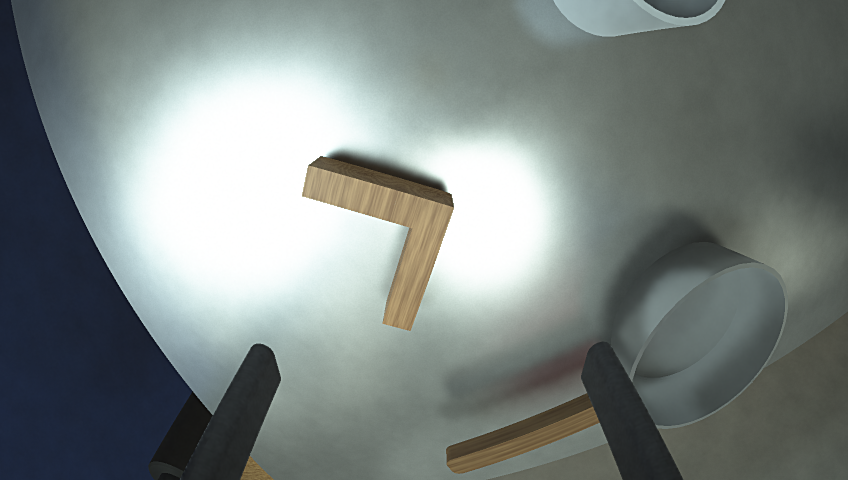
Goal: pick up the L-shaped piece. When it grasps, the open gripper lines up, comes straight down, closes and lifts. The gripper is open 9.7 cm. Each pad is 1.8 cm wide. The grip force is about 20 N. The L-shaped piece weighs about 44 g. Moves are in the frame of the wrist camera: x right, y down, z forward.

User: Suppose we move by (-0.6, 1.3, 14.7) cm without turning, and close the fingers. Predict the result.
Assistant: A finger catches its edge, and pushes it aside.
